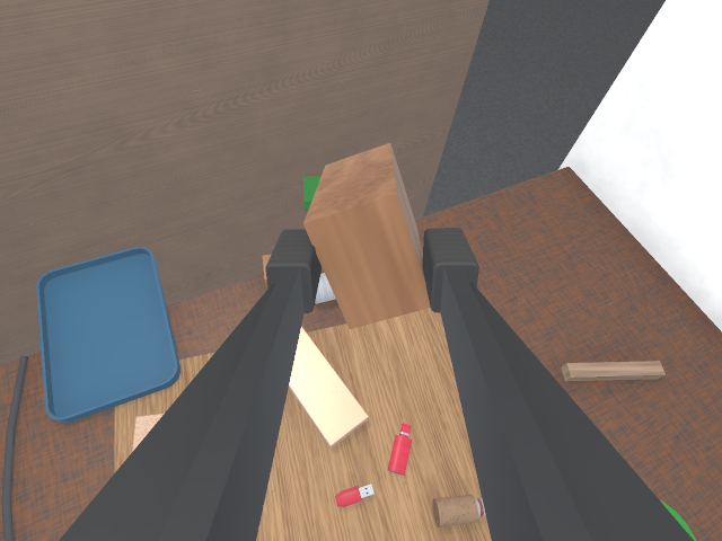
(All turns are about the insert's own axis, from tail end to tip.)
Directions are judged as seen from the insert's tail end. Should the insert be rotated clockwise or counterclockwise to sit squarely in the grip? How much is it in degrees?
18° clockwise
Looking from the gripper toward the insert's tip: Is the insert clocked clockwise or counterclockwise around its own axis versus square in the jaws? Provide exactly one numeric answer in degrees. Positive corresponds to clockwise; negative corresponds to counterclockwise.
-18
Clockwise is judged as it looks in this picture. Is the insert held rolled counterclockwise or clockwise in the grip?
Counterclockwise
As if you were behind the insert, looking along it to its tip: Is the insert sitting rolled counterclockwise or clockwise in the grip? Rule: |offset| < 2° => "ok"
Counterclockwise
